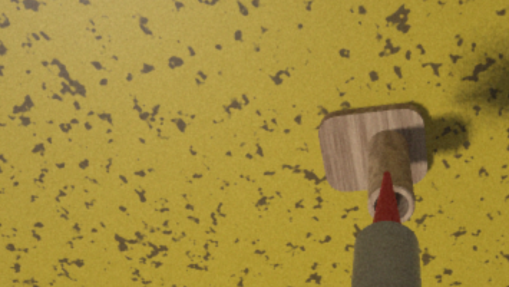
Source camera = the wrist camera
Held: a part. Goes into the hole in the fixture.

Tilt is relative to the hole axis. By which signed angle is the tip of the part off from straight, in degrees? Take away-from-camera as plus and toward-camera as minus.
-2°

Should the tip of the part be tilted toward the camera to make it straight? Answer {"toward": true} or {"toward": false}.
{"toward": false}

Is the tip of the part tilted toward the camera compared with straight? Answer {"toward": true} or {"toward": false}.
{"toward": true}

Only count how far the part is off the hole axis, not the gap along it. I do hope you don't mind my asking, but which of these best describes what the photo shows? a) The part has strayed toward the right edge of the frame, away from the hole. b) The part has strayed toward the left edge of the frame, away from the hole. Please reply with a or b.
b

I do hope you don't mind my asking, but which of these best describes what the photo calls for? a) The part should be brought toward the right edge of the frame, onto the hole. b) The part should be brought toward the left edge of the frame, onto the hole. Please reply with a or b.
a

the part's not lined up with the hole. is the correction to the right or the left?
to the right

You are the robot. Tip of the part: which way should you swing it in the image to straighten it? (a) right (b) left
b

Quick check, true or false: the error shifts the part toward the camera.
True
